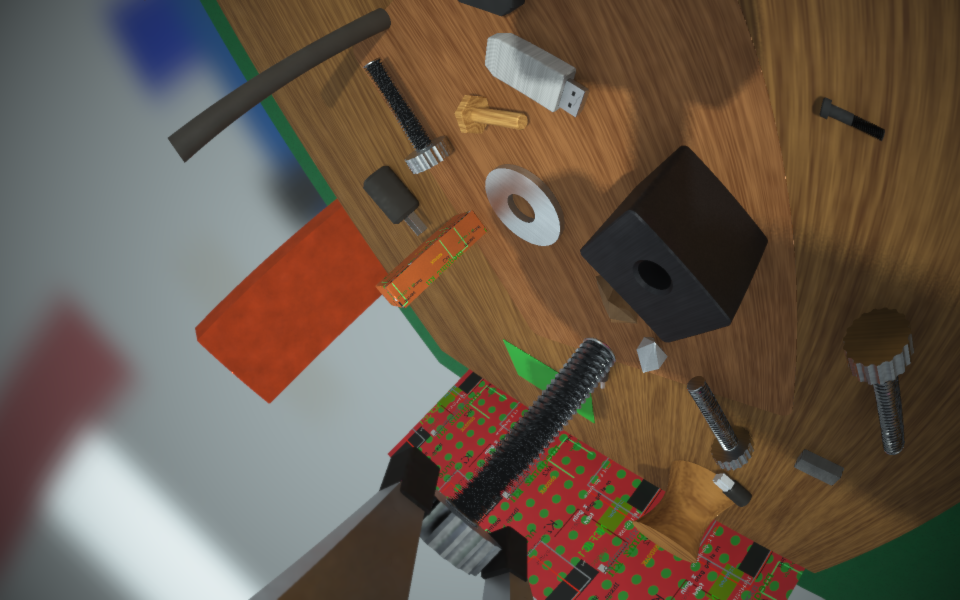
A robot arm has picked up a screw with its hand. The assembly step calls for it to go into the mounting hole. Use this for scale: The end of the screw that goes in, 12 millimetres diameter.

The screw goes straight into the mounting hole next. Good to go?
Yes. It's lined up and straight, so guide it straight in.

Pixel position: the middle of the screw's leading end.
x=600, y=350

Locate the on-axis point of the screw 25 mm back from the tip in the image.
x=550, y=413

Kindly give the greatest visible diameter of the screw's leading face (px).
38

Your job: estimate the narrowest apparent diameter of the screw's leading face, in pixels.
16

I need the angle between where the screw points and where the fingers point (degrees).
51.8

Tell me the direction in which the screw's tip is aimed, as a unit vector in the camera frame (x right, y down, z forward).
[0.66, -0.67, 0.33]

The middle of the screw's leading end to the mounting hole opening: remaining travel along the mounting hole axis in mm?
32.8 mm

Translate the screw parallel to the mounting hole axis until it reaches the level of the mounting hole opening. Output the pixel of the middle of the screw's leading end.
x=652, y=278
